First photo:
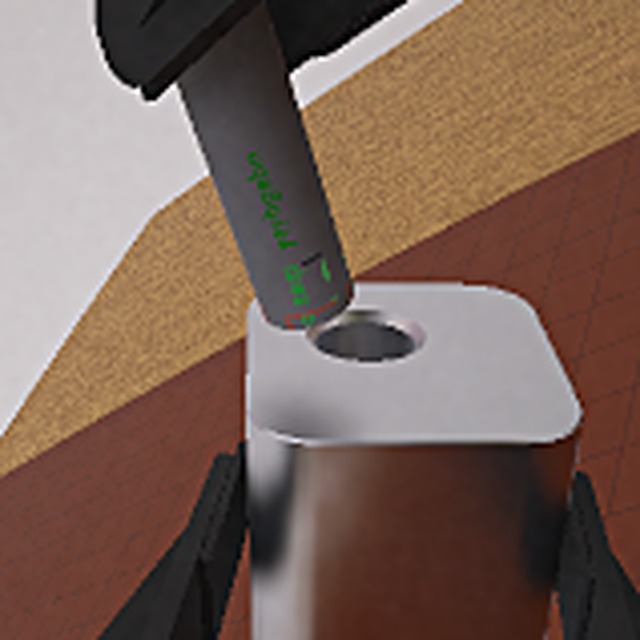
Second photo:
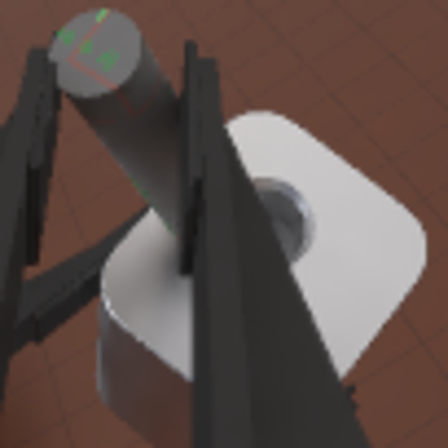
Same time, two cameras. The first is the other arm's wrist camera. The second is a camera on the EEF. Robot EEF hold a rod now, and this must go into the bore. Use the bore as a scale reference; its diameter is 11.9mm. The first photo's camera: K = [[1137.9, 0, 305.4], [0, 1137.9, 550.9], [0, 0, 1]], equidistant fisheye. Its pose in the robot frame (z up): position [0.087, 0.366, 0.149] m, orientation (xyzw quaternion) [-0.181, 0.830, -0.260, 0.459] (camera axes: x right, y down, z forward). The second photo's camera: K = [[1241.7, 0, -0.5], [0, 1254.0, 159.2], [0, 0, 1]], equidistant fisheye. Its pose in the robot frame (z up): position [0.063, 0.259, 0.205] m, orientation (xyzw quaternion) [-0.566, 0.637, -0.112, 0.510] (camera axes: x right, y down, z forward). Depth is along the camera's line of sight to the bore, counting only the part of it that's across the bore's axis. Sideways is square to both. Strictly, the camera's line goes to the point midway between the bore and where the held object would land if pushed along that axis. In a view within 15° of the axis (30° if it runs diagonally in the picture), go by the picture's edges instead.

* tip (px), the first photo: (308, 299)
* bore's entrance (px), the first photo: (366, 334)
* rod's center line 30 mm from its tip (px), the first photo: (225, 57)
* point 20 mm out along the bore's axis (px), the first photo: (371, 173)
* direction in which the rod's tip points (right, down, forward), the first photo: [0.26, 0.63, 0.73]
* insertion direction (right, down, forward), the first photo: [-0.01, 0.80, 0.60]
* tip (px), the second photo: (200, 208)
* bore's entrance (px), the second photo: (266, 223)
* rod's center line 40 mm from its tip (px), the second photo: (105, 67)
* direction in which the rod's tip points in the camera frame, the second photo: [0.39, 0.41, 0.82]
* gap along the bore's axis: 7.8 mm
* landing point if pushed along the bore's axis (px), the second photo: (195, 229)
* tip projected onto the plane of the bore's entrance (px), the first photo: (307, 362)
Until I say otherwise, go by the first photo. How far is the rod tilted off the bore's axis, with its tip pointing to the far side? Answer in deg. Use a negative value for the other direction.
13.4
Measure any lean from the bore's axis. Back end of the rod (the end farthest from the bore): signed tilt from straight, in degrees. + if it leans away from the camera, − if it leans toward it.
-13.4°
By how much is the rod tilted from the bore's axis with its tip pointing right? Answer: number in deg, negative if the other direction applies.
15.0
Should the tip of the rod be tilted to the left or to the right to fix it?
The tip should be tilted to the left.
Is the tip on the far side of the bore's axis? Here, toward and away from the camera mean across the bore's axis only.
no
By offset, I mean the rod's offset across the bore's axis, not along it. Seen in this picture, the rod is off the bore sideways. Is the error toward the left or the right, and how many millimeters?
Toward the left, 6.6 mm
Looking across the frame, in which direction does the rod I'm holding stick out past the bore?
To the left.
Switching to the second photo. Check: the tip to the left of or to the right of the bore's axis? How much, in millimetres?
left, 9.4 mm
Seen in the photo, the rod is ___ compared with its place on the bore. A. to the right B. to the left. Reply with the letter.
B
